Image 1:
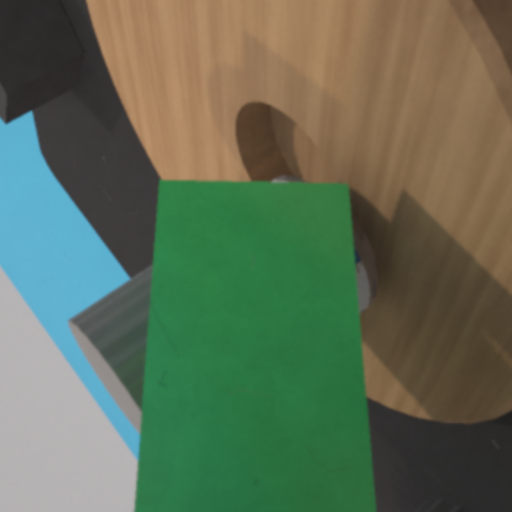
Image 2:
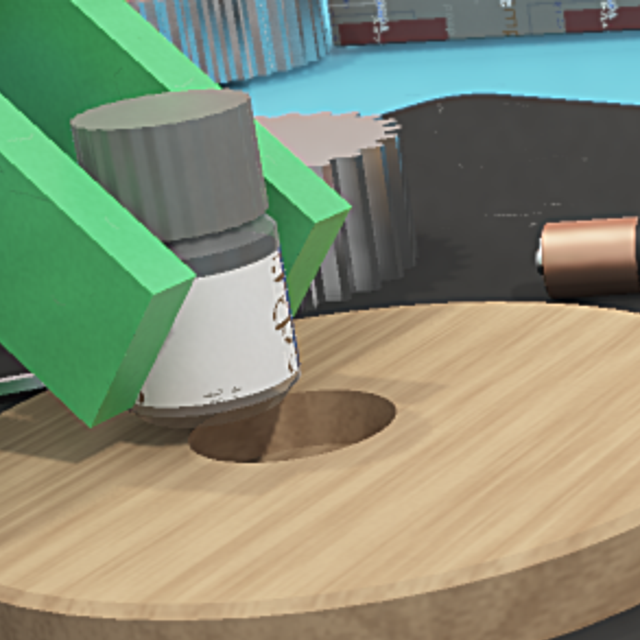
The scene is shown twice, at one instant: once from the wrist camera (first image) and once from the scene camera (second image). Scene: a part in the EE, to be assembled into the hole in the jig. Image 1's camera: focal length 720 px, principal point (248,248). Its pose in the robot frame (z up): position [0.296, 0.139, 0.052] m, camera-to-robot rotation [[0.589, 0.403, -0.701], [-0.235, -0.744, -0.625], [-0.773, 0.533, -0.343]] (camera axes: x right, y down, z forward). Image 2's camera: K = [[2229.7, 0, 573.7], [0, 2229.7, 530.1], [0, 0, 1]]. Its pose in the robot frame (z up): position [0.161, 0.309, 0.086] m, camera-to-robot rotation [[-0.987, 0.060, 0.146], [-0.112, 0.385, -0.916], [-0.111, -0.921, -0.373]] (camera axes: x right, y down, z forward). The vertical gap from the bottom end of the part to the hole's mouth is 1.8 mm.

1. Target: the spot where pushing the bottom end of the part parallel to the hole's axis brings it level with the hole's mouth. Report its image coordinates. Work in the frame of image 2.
(217,418)
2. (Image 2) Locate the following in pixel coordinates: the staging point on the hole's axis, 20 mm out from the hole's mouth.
(262,248)
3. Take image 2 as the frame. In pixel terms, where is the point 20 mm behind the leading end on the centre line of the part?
(182,228)
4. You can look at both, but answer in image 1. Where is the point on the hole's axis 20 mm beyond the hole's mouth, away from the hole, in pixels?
(168,257)
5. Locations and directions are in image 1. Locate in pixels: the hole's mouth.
(288,178)
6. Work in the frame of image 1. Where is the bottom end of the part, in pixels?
(330,235)
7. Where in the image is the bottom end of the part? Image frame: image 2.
(214,402)
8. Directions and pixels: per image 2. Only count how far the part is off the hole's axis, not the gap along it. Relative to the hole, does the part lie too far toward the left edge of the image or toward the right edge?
It lies too far toward the left edge.
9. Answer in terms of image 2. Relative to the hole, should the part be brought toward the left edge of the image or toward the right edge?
It should be brought toward the right edge.
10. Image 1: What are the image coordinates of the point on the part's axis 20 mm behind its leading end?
(207,324)
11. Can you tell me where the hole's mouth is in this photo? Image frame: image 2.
(292,424)
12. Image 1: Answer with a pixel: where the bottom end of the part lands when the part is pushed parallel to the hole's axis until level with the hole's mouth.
(341,228)
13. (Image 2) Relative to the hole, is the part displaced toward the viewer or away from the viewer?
Away from the viewer
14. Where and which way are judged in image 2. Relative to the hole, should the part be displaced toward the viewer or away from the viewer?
Toward the viewer
